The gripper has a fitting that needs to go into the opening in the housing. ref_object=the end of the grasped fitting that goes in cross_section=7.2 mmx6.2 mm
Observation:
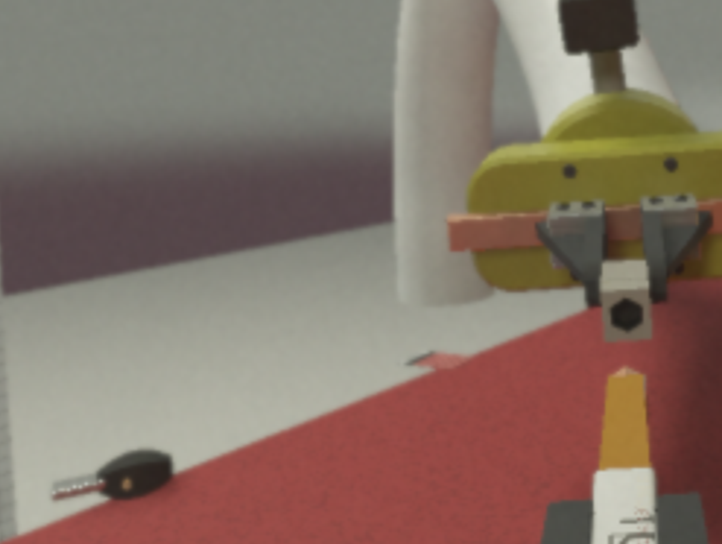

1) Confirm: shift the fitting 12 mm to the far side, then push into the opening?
Yes. It's already straight, so go ahead.
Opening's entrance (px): (626,315)
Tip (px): (627,386)
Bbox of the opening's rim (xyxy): [611, 299, 642, 330]
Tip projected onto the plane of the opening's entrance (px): (624,267)
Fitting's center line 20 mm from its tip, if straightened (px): (628,448)
